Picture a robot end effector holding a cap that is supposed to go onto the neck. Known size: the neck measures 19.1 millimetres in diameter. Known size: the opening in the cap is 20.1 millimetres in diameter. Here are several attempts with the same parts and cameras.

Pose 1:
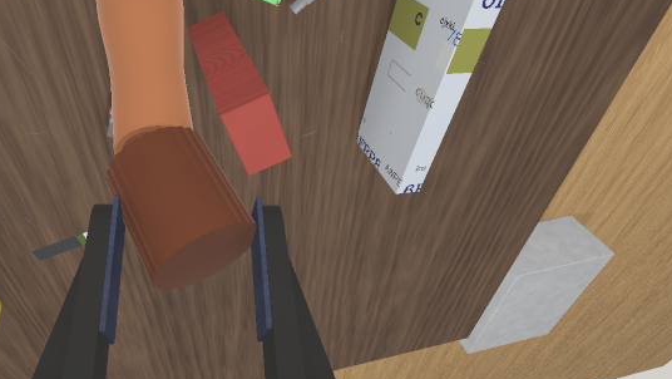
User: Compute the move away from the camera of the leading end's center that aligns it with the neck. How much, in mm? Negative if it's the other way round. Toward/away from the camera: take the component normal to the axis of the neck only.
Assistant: 0.3
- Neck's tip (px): (155, 150)

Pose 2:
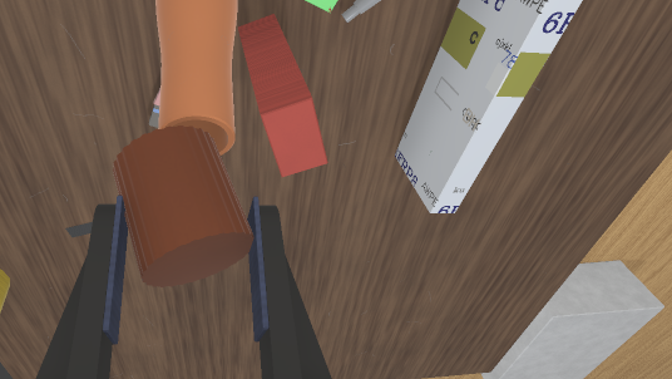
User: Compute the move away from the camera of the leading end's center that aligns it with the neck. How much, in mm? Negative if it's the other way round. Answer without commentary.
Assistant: 2.5
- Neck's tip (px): (196, 140)

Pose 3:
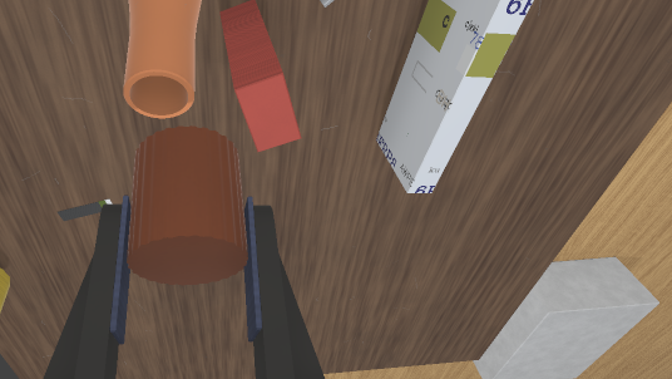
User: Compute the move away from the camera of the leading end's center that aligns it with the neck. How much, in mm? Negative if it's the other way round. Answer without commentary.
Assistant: 4.9
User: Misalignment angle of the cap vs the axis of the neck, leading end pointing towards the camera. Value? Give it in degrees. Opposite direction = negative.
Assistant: -3
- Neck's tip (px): (159, 96)

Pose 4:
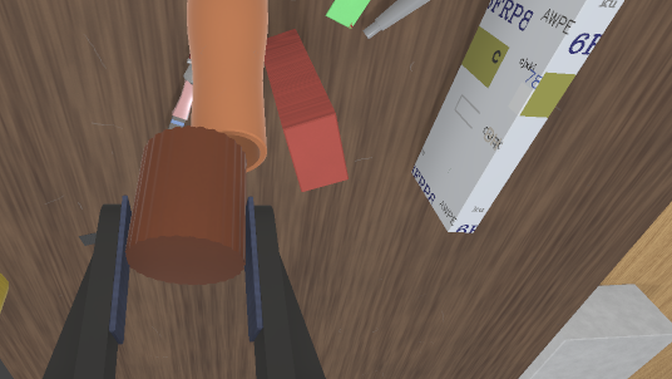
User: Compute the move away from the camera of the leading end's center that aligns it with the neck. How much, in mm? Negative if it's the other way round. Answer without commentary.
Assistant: 2.9
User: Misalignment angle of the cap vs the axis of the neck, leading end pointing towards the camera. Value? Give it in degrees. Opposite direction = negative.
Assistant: -2
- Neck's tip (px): (228, 154)

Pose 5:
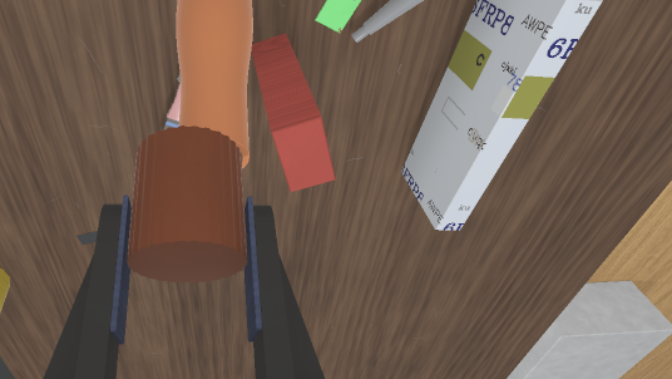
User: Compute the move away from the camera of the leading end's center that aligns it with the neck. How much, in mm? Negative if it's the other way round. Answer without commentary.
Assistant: 10.5
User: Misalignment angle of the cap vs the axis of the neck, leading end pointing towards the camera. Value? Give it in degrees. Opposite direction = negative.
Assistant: 1
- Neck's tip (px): (213, 158)
